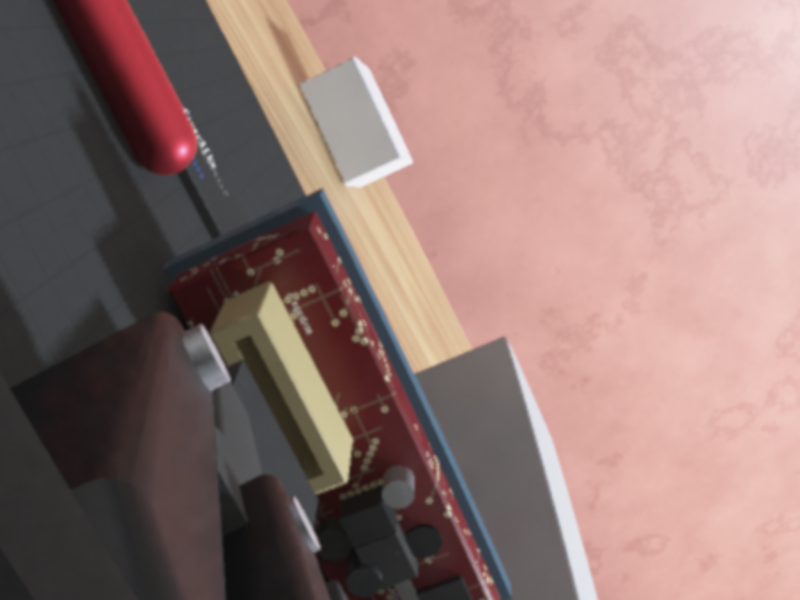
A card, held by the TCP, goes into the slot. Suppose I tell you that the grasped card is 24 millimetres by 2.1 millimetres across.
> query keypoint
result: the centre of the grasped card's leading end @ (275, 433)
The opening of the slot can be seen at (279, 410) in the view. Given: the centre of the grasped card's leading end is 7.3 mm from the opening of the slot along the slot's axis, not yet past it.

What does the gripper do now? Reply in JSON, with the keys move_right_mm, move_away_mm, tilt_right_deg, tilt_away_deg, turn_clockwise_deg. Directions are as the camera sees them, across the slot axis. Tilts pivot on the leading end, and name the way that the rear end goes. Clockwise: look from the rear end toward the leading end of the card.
{"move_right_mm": -0.3, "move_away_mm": -0.1, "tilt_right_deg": 0, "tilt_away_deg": 0, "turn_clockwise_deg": 0}

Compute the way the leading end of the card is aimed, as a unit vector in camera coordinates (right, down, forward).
[0.22, -0.34, 0.91]

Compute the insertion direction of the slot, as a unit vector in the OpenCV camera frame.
[0.22, -0.34, 0.91]

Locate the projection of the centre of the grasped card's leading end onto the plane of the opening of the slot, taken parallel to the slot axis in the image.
(281, 411)

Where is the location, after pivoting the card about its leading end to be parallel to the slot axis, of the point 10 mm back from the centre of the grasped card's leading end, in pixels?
(266, 467)

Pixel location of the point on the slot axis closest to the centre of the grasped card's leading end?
(273, 432)
